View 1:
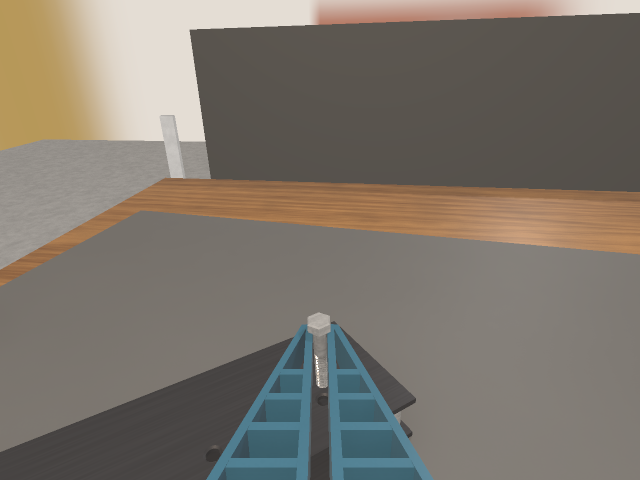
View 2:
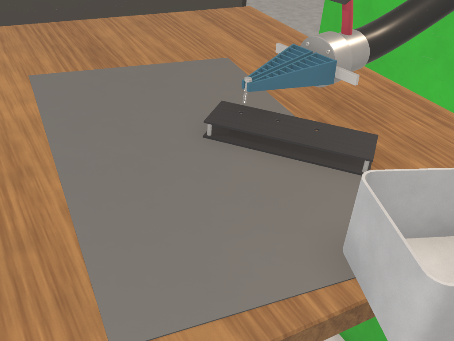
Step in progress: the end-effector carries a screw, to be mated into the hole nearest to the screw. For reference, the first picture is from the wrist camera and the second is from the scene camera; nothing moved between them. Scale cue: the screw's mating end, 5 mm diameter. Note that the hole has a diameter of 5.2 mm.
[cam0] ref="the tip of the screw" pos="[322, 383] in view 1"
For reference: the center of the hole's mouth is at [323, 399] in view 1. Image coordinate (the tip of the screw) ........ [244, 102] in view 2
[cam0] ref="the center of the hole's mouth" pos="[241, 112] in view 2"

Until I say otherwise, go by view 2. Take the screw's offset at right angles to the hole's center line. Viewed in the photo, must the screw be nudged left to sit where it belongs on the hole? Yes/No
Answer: Yes
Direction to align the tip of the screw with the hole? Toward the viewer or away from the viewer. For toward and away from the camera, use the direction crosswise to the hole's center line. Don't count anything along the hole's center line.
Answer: Toward
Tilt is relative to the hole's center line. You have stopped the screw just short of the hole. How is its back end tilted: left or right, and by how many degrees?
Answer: Right, 3°
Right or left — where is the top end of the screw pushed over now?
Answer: It is pushed over to the right.
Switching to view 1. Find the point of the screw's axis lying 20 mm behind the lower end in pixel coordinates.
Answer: [320, 343]
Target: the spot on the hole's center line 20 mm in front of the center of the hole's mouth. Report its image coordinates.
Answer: [322, 360]
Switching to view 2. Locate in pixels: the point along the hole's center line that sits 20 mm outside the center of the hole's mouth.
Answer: [242, 96]
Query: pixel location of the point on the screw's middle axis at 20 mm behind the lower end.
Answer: [247, 86]
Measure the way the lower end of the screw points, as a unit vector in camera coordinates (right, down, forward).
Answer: [-0.13, 0.84, 0.53]
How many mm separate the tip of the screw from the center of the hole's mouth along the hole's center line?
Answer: 12 mm
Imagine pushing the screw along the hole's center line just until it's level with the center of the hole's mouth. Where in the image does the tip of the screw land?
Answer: [243, 111]
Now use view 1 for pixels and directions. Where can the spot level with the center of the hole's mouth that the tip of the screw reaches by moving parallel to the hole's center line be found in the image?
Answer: [323, 406]
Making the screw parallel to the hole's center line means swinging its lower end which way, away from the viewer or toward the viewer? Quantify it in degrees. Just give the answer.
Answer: 3° toward
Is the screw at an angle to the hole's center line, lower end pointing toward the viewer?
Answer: No
